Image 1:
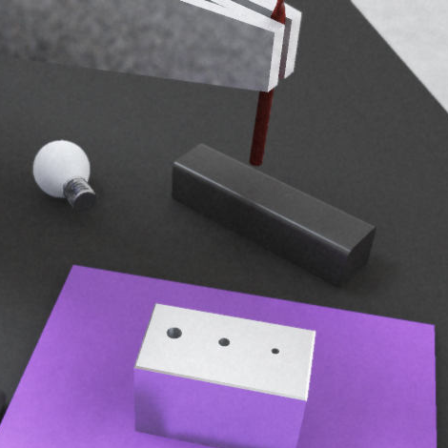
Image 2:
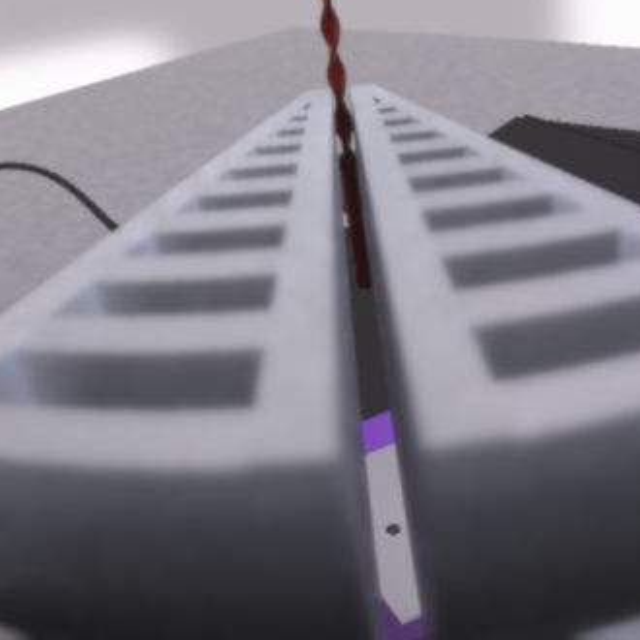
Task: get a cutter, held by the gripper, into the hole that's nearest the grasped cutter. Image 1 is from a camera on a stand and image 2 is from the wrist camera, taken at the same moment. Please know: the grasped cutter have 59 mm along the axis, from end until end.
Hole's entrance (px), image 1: (224, 341)
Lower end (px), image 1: (255, 163)
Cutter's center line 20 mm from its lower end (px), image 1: (266, 93)
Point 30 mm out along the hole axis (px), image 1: (230, 274)
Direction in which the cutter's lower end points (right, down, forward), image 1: [-0.02, 0.73, 0.69]
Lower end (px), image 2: (366, 285)
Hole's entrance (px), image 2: (393, 529)
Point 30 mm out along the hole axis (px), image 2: (383, 451)
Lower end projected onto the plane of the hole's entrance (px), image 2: (392, 516)
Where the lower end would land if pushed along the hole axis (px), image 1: (234, 348)

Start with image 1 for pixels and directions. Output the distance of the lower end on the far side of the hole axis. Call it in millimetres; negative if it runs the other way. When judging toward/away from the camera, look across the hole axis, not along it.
-2.3

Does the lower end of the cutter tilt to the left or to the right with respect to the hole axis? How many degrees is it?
2° left

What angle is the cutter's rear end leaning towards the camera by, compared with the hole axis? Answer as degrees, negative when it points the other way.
-1
